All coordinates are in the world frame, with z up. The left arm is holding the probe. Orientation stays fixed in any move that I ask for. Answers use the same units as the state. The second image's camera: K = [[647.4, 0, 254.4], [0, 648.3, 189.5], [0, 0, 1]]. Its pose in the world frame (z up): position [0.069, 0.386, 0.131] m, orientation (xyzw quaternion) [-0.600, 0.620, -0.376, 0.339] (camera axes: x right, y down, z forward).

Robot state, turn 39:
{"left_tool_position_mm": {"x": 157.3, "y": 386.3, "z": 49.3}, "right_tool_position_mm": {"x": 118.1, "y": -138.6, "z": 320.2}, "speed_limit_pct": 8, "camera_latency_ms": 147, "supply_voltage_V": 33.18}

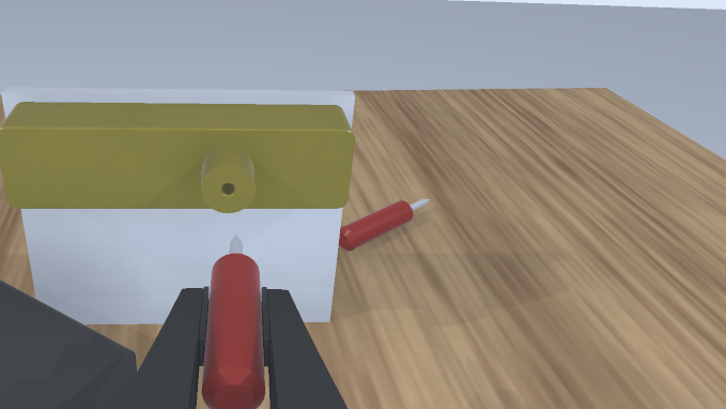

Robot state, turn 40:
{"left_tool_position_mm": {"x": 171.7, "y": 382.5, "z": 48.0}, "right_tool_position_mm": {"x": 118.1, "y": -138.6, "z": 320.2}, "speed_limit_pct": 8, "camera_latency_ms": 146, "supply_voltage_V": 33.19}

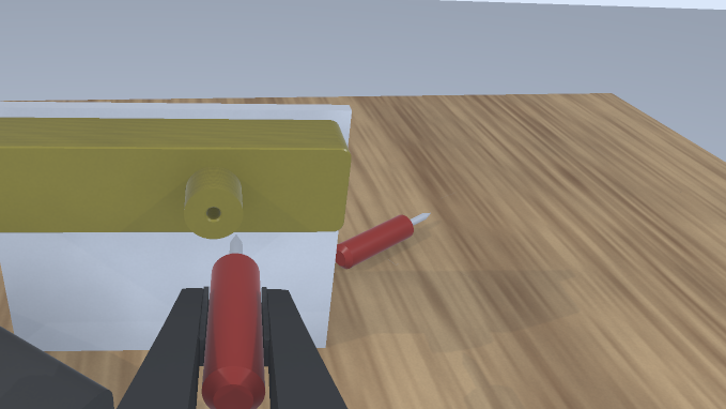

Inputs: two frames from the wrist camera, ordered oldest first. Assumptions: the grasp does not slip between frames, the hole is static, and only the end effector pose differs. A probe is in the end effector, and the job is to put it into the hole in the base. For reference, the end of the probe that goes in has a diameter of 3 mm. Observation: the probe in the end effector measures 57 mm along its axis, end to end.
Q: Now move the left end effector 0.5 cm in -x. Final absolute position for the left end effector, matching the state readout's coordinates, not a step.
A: {"x": 166.7, "y": 382.5, "z": 48.0}

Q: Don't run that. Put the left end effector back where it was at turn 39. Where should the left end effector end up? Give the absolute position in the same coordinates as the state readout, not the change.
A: {"x": 157.3, "y": 386.3, "z": 49.3}
